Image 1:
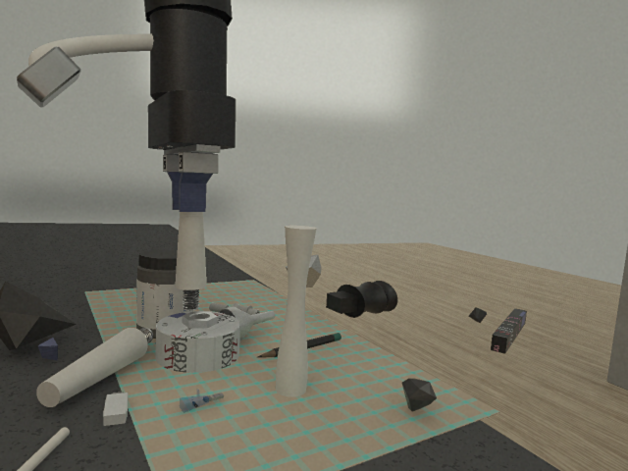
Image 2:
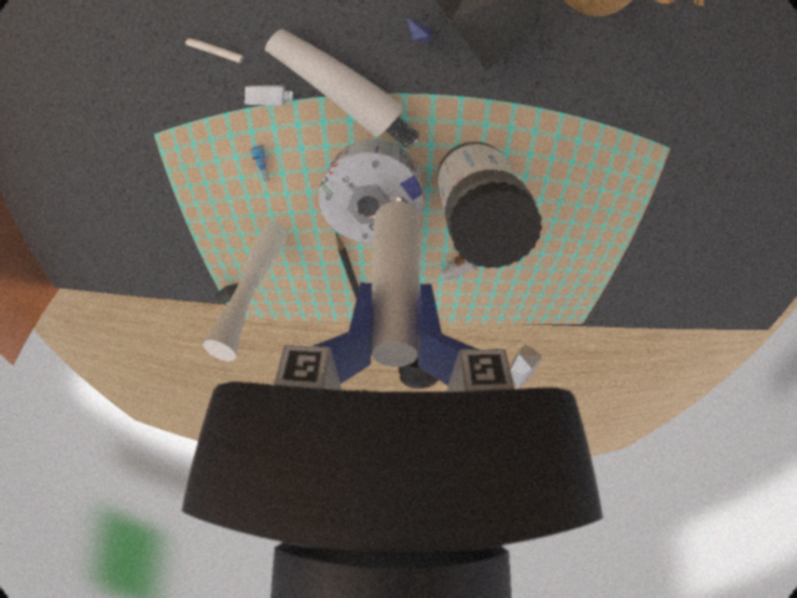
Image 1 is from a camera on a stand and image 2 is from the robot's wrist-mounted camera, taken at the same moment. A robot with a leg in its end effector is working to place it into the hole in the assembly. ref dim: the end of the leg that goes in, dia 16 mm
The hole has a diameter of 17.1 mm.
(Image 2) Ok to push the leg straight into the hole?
Not yet. Shift the leg 20.3 mm left and 5.2 mm away from the camera. Then slide it straight in.
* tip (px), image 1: [190, 308]
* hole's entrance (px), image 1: [199, 315]
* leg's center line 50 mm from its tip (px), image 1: [191, 258]
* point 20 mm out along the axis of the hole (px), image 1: [200, 295]
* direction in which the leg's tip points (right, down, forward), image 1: [-0.04, 0.99, 0.12]
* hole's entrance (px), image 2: [368, 207]
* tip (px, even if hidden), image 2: [397, 205]
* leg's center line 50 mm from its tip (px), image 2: [396, 246]
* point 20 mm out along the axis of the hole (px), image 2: [365, 221]
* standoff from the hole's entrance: 1.5 mm
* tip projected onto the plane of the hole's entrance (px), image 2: [397, 204]
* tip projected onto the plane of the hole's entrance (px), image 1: [190, 310]
